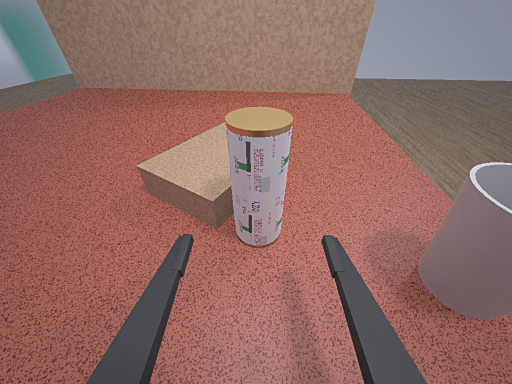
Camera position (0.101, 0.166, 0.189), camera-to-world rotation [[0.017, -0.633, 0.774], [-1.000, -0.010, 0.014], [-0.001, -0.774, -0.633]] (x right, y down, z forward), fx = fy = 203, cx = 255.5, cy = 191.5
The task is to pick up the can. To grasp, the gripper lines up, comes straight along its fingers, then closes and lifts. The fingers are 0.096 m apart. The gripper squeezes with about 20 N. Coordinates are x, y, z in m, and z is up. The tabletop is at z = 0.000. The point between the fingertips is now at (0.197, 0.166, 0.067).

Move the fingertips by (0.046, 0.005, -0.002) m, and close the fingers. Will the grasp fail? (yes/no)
yes
